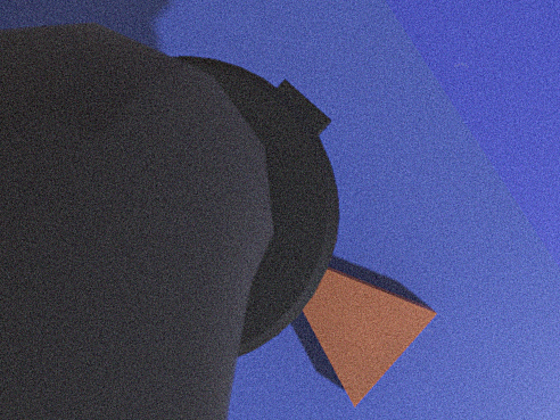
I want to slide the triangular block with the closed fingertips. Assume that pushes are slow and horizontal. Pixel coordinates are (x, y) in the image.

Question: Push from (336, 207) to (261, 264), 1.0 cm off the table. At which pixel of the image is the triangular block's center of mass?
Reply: (353, 319)

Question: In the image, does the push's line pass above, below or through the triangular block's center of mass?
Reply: Above it

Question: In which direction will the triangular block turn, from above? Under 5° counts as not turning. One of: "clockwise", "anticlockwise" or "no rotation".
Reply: anticlockwise
